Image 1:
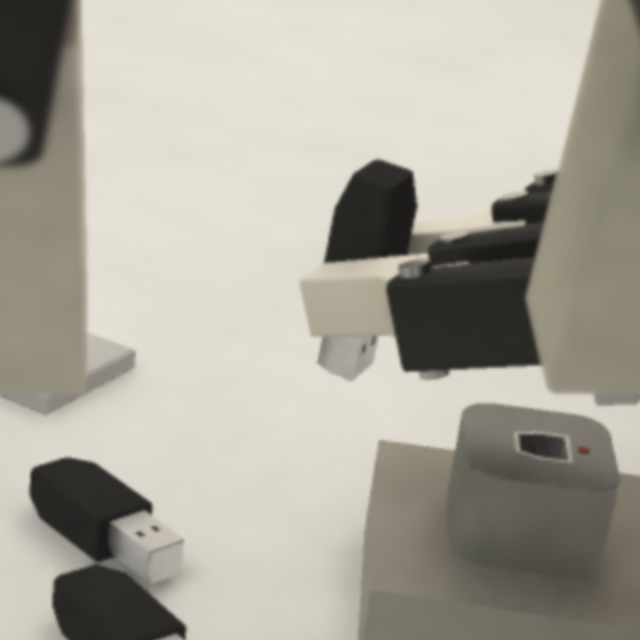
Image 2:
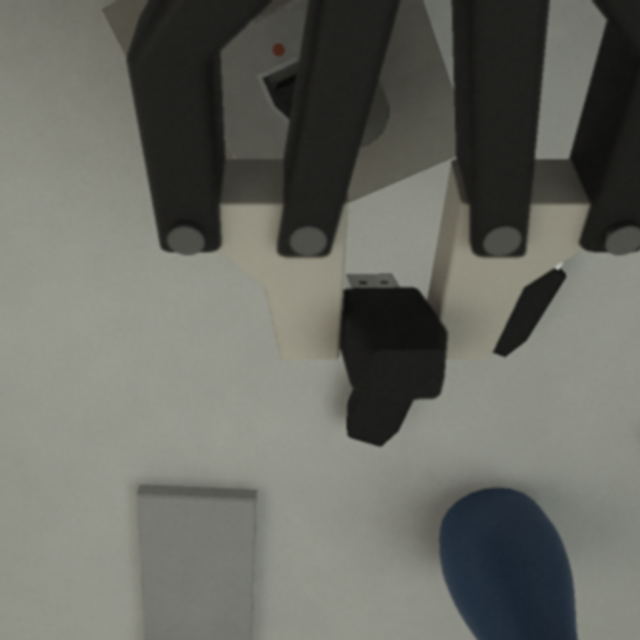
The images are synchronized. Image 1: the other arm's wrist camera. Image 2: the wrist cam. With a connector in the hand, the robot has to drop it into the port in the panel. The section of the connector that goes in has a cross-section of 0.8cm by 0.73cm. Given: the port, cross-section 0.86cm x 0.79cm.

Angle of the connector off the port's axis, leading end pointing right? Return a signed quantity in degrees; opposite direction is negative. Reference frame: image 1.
-3
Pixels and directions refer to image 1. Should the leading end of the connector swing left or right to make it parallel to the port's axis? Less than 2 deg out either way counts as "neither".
right
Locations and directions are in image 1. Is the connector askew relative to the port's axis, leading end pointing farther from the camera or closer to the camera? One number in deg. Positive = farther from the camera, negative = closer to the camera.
+4
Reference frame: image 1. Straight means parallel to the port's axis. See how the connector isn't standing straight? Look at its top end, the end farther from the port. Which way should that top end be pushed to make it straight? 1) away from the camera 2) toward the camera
1
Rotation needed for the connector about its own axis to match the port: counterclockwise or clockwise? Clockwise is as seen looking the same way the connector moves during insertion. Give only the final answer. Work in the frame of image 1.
counterclockwise
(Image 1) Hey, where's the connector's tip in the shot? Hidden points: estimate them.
[343, 365]
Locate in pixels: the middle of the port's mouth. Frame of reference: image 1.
[542, 445]
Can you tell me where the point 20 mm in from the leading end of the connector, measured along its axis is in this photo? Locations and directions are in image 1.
[365, 261]
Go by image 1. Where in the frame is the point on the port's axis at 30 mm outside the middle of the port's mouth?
[577, 281]
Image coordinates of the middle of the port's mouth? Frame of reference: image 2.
[295, 89]
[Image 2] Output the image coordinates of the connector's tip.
[368, 293]
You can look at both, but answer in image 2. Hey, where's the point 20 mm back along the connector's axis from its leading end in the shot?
[386, 333]
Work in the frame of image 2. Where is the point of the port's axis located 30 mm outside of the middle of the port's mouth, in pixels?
[295, 120]
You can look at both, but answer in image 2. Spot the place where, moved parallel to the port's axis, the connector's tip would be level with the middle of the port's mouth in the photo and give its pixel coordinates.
[363, 275]
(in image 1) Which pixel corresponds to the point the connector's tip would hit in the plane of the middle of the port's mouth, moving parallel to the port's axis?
[336, 412]
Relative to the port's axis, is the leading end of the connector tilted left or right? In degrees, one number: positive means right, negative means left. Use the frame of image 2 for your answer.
-3
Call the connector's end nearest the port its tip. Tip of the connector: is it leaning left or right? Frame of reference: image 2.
Left.
